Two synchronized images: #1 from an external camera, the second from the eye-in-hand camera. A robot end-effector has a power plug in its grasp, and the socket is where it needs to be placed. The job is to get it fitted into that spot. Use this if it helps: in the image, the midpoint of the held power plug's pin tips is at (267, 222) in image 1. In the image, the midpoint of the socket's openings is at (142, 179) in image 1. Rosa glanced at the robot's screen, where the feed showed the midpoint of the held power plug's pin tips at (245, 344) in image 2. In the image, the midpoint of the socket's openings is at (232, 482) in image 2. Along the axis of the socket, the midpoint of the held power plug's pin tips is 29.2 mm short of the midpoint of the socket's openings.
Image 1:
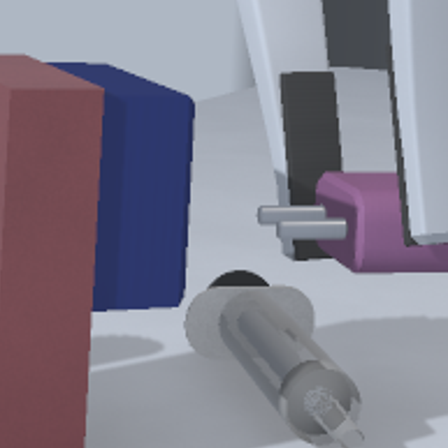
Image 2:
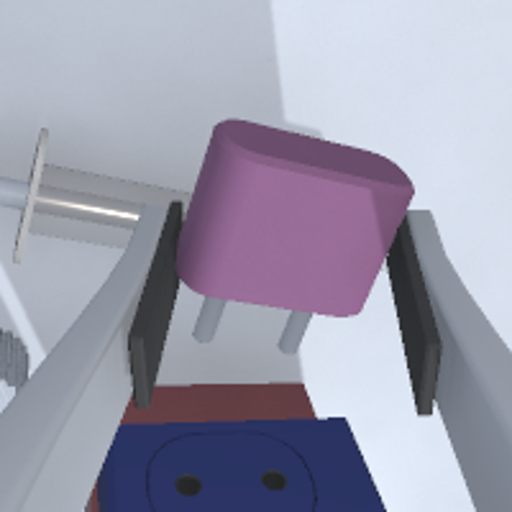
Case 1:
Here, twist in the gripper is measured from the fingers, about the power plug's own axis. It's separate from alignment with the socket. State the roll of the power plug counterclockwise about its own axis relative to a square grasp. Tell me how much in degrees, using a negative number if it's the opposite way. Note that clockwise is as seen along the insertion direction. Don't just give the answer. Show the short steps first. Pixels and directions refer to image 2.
Across its tip, its midline runs from (192, 336) to (295, 350)
Square in the fingers, that would run from (192, 328) to (297, 359)
So it's rolled about 14° counterclockwise
=> 14
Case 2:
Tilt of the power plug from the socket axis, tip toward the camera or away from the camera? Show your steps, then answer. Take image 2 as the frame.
Tip at (245, 344)
30 mm back along its center line: (291, 222)
If it were straight, that would be at (270, 219)
The difference has a component of 2.9 px away from the camera
At about 2.34 px/mm, that's 2.9 / 2.34 = 1.2 mm
Its rear end leans asin(1.2 / 30) = 2° that way, so its tip points toward the camera
=> toward
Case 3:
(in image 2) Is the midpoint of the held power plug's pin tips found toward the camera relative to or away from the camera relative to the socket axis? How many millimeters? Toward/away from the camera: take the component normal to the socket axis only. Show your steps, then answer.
Image 2: tip at (245, 344), socket at (232, 482)
Image 1: tip at (267, 222), socket at (142, 179)
Let g be the gap along the axis, d the offset away from image 2's camera, and s the offset to the right in image 2
s ≈ -3.4 mm
In image 2 it looks 26.8 mm out along the axis: 0.68 g + 0.73 d + 0.01 s = 26.8
In image 1 it looks 9.9 mm across the axis (down is positive): 0.99 d - 0.17 s = 9.9
Solving: g = 29.4 mm, d = 9.4 mm
=> away, 9.4 mm
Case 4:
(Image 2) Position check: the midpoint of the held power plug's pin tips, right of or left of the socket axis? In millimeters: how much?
left, 3.4 mm
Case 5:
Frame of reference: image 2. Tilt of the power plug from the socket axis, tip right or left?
left
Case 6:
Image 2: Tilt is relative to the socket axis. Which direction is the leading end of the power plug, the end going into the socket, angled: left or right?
left
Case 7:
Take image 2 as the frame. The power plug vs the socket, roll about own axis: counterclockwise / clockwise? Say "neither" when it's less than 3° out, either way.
neither
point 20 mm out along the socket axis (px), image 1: (230, 177)
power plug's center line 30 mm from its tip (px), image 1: (398, 220)
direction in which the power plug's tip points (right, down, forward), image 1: [-0.95, -0.04, -0.32]
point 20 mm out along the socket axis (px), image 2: (247, 411)
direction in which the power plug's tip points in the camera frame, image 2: [-0.32, 0.87, 0.38]
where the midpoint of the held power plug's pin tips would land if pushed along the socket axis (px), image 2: (224, 447)
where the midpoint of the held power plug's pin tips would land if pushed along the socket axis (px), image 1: (139, 226)
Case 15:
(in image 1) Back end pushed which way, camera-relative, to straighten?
Away from the camera.
